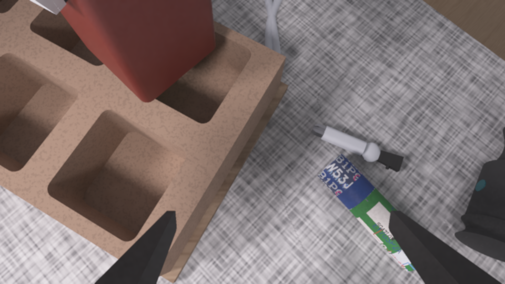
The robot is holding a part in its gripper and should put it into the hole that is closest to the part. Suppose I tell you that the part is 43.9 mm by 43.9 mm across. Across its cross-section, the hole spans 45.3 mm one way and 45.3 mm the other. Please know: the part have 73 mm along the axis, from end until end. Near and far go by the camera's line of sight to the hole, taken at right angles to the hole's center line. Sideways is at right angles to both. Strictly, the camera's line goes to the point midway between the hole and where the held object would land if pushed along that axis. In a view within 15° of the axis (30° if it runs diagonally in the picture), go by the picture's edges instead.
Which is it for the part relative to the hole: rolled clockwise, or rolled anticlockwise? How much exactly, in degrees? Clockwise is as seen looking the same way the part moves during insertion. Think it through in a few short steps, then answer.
Across its tip, its midline runs from (114, 74) to (187, 16)
Matched to the hole, that would run from (123, 81) to (178, 10)
So it's rolled about 15° clockwise
Answer: 15 degrees clockwise
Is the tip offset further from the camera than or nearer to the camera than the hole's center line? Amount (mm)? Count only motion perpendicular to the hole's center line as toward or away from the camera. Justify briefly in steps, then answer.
Tip at (151, 44), hole at (190, 66)
Gap along the axis ≈ 8.8 mm
Pushed straight in, it lands at (156, 54)
Its miss has a component of 22.8 px further from the camera
Scale that way ≈ 1.82 px/mm
Offset = 22.8 / 1.82 = 12.5 mm
Answer: 12.5 mm further
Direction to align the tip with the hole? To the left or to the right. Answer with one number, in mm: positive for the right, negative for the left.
13.1
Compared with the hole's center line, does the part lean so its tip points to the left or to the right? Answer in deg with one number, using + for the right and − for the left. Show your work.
Tip at (151, 44)
20 mm back along its center line: (139, 15)
If it were straight, that would be at (138, 16)
The difference has a component of 1.8 px to the right
At about 2.52 px/mm, that's 1.8 / 2.52 = 0.7 mm
Its back end leans asin(0.7 / 20) = 2° that way, so its tip points to the left
Answer: -2
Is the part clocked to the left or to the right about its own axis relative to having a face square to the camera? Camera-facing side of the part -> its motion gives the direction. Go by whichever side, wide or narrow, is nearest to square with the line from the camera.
Right
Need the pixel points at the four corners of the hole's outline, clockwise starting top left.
(176, 12), (254, 51), (206, 127), (124, 82)
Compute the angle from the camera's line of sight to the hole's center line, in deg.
31
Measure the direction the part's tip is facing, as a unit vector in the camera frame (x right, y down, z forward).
[-0.06, 0.30, 0.95]
